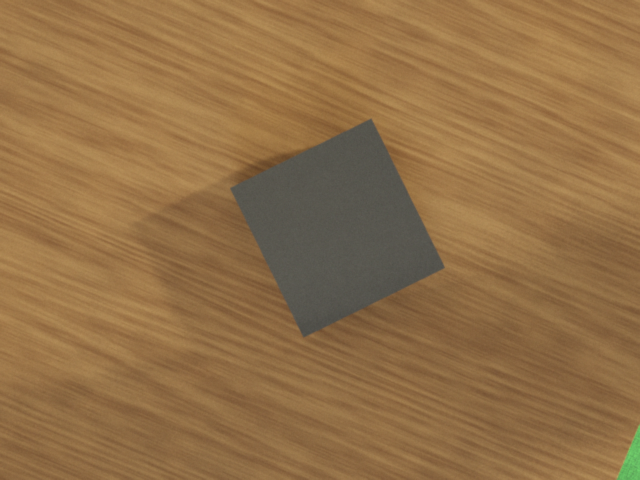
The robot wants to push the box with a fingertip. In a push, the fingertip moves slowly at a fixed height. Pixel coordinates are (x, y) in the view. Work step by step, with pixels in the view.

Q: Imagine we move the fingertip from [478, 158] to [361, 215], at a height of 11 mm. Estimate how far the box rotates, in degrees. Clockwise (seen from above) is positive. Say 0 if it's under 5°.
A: Center of mass: [336, 228]
The line of the push goes through the center of mass.
That leaves almost no lever to turn it.
Answer: 0
